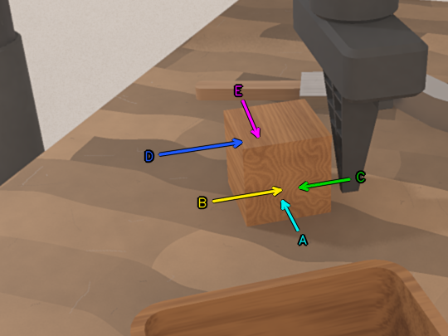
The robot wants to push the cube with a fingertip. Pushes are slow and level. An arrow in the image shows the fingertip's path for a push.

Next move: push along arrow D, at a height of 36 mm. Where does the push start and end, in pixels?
From [159, 154] to [240, 142]

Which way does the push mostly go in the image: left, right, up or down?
right

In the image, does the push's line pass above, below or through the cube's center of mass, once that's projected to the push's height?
Above it

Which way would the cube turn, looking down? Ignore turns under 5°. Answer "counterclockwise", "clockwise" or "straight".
clockwise
